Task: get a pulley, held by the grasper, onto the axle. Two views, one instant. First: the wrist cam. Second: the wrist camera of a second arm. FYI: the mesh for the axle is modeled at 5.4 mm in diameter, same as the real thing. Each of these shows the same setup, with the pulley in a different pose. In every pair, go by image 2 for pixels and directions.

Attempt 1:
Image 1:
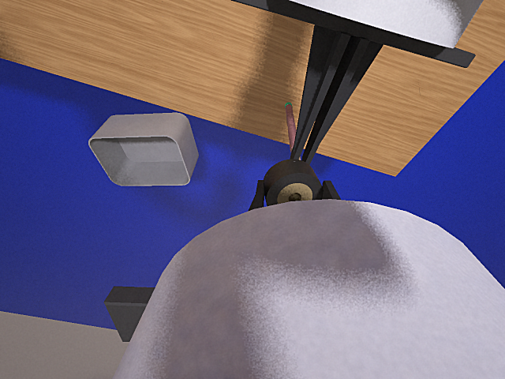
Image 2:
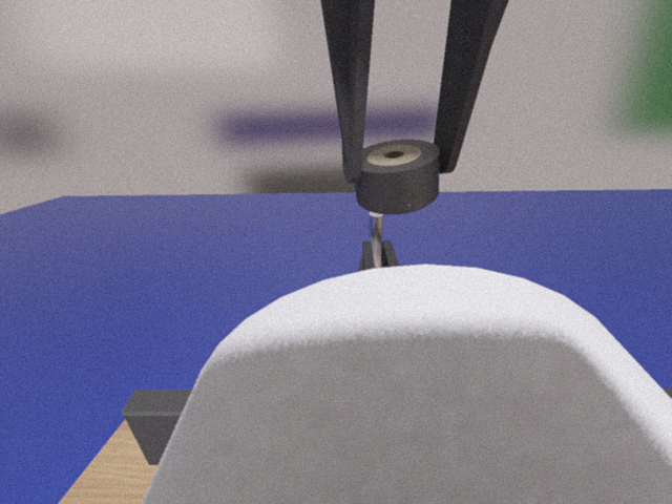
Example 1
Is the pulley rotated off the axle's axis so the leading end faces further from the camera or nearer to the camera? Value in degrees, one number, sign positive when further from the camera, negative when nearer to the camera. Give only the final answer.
5
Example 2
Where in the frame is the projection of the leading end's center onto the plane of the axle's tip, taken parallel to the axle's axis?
x=395, y=214

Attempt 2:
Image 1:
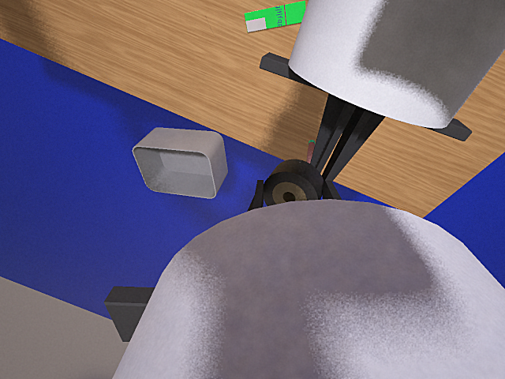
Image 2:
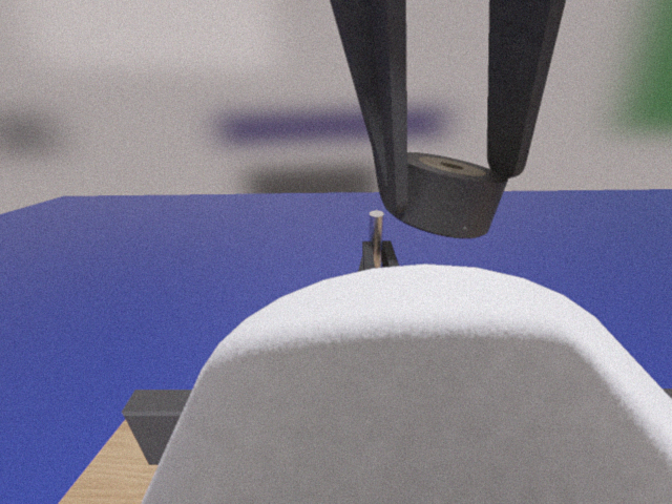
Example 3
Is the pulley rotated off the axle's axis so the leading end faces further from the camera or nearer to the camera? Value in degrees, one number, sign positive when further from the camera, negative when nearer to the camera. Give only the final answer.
-7
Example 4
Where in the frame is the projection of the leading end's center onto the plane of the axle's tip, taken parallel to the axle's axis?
x=431, y=252

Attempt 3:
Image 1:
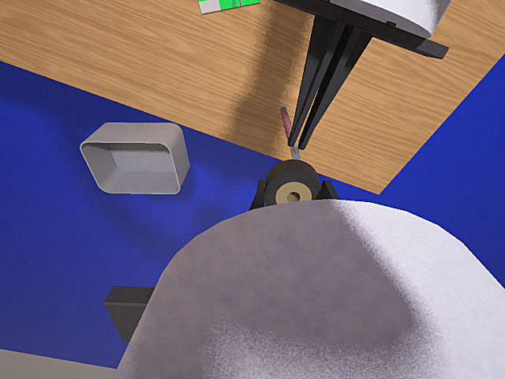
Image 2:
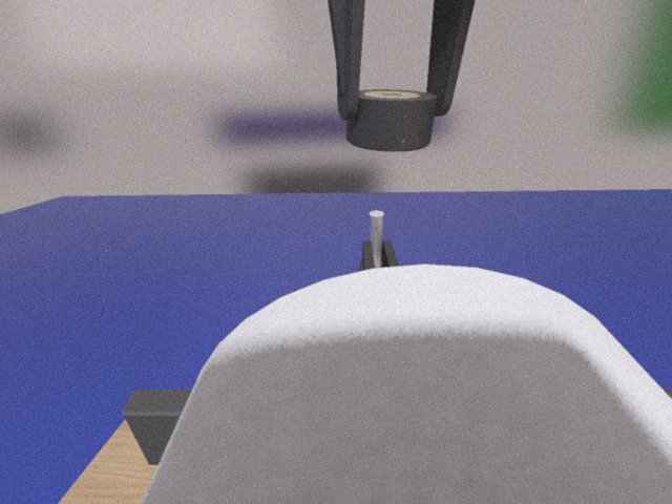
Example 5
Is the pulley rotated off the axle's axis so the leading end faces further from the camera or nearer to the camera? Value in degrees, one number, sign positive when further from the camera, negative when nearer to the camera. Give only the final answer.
-1
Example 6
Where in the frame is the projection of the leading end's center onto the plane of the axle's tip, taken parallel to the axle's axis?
x=384, y=207
